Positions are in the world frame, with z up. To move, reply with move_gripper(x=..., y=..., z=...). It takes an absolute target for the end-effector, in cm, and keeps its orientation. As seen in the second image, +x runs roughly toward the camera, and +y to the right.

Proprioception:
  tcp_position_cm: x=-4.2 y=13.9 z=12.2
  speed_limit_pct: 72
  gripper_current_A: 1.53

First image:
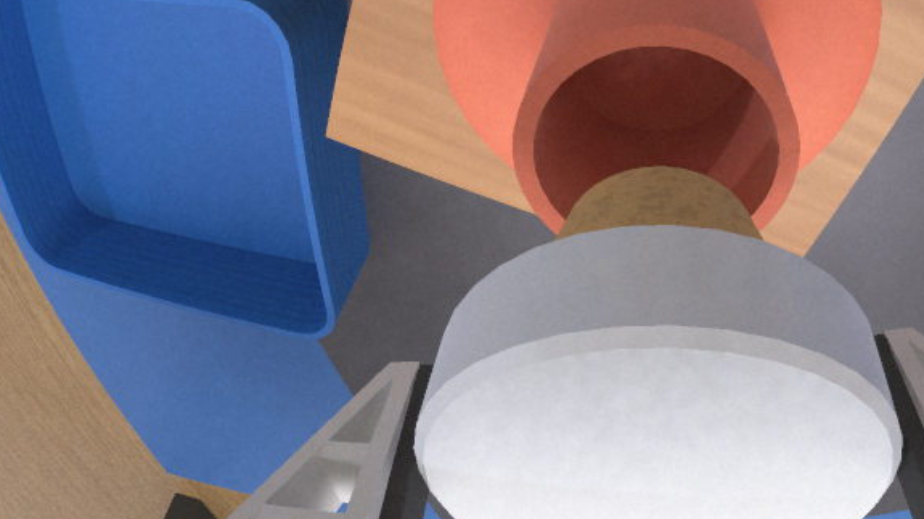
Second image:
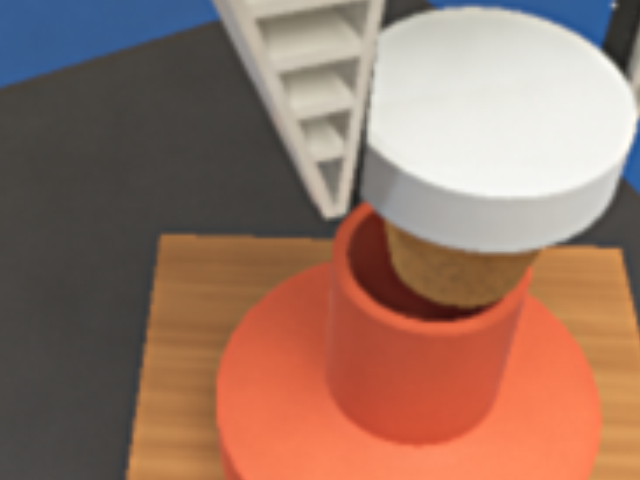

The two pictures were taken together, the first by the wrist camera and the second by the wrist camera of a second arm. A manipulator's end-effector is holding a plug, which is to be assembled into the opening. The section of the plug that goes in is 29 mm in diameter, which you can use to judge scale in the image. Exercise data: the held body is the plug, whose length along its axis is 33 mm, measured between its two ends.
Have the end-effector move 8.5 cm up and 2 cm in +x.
move_gripper(x=-2.2, y=13.9, z=20.7)
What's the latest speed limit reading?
72%
